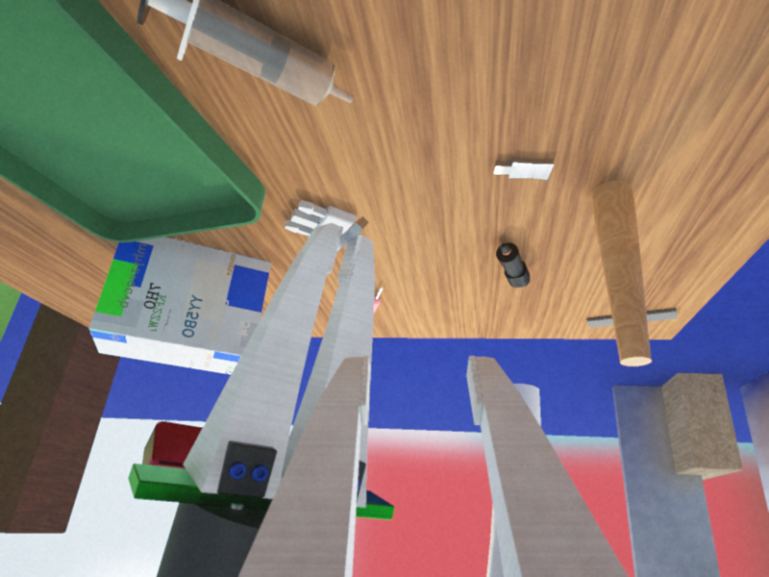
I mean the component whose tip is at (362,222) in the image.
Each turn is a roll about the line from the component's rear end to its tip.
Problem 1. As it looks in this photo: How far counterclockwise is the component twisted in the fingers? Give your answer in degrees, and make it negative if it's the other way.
-30
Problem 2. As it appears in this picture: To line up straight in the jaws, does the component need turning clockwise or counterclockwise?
counterclockwise
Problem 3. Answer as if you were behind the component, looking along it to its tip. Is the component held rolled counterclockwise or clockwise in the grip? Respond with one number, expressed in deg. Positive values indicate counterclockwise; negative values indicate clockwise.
30
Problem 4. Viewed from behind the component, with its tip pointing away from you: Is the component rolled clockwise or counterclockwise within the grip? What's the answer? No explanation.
counterclockwise
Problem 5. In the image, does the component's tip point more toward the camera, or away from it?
toward
